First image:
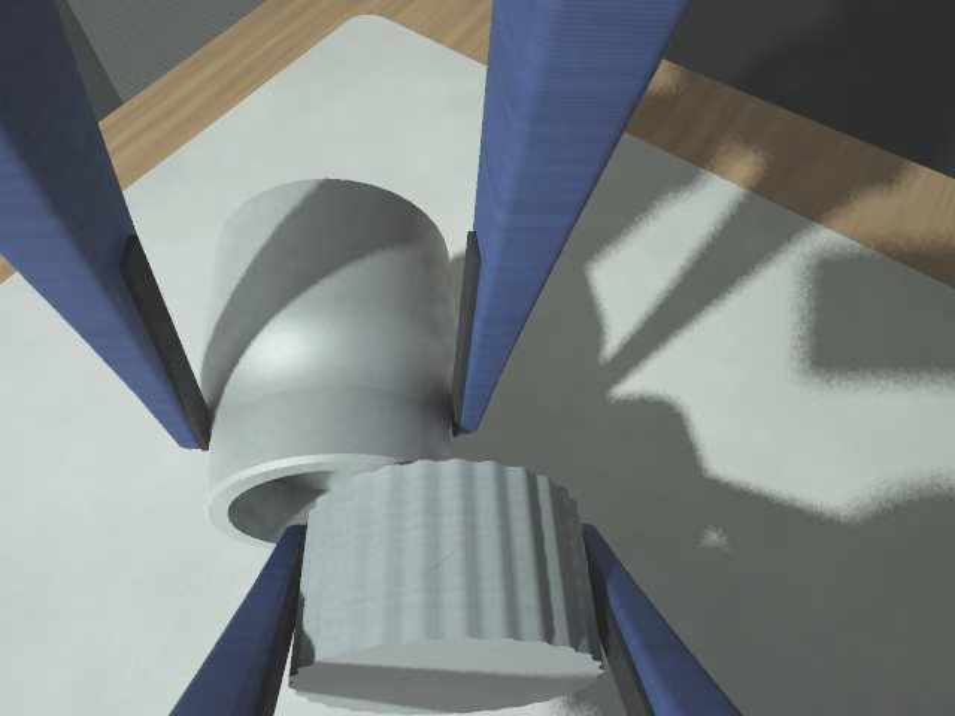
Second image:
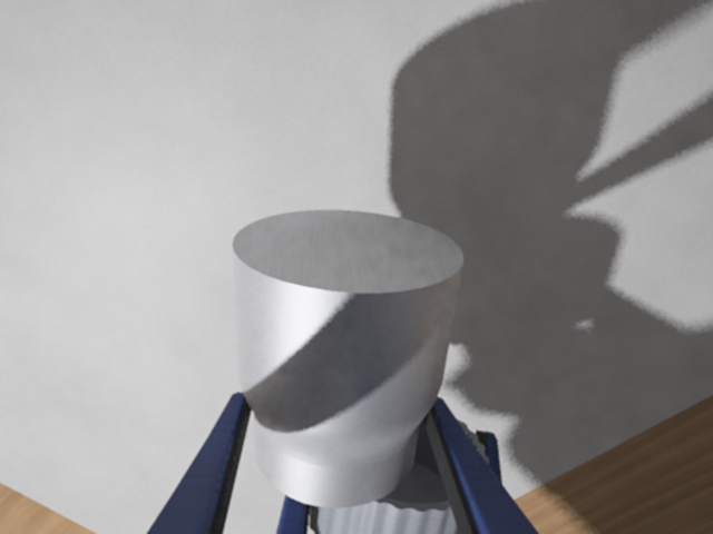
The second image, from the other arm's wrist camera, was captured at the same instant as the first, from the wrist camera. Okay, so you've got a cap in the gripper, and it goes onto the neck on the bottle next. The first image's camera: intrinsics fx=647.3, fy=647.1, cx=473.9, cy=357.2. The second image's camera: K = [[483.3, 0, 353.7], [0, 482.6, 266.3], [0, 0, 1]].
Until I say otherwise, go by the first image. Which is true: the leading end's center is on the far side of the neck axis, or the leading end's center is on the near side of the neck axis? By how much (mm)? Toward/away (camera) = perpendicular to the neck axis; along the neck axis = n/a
3.0 mm to the far side
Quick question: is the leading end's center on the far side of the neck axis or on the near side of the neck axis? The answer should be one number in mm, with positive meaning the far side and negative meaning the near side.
+3.0
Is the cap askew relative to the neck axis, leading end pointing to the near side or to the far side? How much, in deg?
4° to the far side
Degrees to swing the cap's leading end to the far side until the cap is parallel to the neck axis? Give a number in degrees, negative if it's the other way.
-4
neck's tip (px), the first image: [334, 513]
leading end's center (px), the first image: [445, 526]
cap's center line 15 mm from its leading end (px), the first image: [446, 619]
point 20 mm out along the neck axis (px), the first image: [333, 646]
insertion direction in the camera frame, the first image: [-0.11, -0.82, 0.56]
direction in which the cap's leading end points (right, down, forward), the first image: [-0.05, -0.78, 0.63]
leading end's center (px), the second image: [402, 442]
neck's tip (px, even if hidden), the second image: [335, 442]
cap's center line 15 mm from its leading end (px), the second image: [393, 488]
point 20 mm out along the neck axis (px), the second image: [331, 500]
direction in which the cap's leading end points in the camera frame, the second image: [0.14, -0.94, -0.32]
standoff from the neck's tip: 2.5 mm
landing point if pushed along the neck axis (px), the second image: [404, 435]
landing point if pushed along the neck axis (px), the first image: [443, 512]
